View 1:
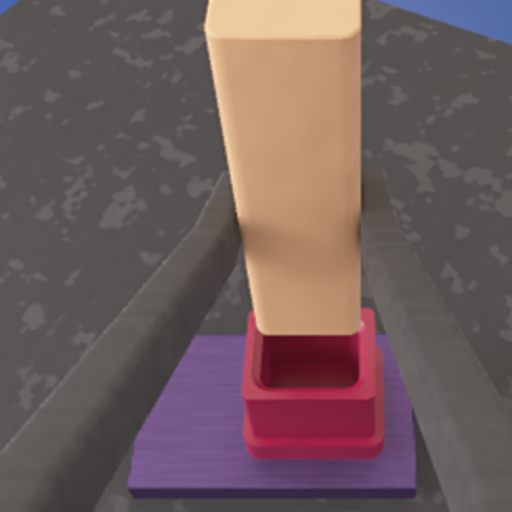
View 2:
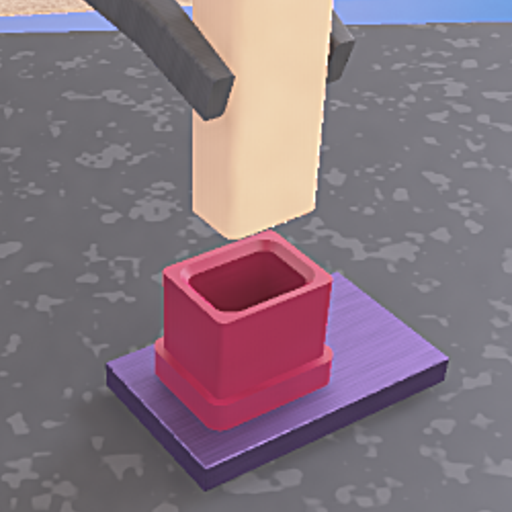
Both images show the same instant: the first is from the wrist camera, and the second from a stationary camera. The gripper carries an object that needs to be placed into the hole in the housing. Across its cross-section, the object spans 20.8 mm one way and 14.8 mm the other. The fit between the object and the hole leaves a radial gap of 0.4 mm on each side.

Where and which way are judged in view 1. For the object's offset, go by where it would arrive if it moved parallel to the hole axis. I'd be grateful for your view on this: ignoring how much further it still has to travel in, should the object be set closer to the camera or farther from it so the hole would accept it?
closer
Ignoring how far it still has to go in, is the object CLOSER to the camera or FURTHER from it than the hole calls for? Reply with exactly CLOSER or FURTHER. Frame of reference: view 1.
FURTHER
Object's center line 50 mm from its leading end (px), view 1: x=295, y=133
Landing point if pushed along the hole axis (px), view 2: x=248, y=280
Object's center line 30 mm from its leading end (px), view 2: x=260, y=57
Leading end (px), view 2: x=253, y=208
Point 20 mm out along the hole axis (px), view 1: x=303, y=302
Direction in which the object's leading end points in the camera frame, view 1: [0.01, 0.64, 0.77]
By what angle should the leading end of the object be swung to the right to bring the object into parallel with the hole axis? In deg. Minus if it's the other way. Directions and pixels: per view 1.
+1
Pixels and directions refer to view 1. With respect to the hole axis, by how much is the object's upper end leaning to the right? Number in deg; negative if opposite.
+1
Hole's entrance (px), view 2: x=247, y=274
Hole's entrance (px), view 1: x=309, y=352
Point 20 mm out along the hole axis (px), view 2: x=252, y=187
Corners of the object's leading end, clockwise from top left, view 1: x=261, y=274, x=360, y=274, x=360, y=335, x=256, y=335
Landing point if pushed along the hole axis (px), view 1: x=314, y=345
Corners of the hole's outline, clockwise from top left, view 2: x=182, y=272, x=267, y=240, x=313, y=276, x=225, y=311
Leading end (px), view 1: x=309, y=304
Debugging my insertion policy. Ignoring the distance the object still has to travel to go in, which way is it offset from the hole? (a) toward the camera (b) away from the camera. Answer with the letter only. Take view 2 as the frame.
a
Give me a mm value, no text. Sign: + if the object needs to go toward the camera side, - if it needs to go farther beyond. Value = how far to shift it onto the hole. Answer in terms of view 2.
-2.0
